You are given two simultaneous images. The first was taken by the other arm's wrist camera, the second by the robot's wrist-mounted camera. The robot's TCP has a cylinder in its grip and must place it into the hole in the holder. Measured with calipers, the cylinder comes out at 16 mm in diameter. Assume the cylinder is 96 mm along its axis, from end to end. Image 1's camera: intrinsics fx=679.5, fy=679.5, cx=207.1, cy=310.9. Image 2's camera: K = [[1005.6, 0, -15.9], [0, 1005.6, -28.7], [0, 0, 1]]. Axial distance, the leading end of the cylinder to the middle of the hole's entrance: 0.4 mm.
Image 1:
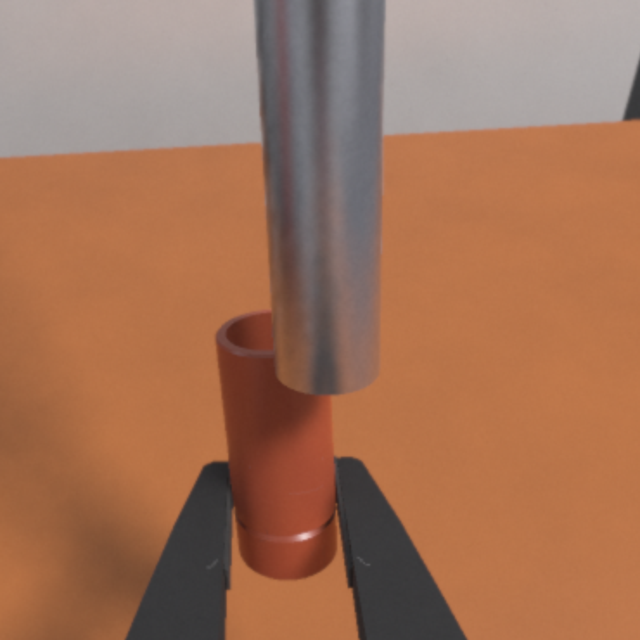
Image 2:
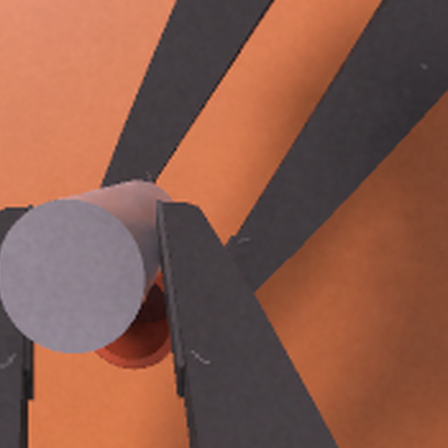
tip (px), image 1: [326, 367]
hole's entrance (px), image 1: [271, 330]
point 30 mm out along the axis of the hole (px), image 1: [258, 161]
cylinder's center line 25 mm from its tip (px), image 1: [323, 211]
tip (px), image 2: [138, 221]
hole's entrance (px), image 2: [130, 316]
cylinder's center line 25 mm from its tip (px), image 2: [127, 230]
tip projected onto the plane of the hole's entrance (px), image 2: [138, 221]
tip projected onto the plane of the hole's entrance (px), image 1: [326, 370]

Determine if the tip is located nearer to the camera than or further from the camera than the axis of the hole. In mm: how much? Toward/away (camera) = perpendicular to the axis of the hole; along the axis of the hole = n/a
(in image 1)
16 mm nearer

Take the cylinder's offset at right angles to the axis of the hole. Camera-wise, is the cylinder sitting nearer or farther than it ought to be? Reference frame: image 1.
nearer

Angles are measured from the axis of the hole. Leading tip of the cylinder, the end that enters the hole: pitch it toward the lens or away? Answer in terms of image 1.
Toward the lens

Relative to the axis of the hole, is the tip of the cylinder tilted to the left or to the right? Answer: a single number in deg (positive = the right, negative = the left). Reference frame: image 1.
-1

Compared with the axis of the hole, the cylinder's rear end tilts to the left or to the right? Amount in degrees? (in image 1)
1° right

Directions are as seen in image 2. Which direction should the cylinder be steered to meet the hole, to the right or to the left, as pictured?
It should be steered to the left.

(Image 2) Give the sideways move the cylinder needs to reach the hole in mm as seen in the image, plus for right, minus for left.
-2 mm
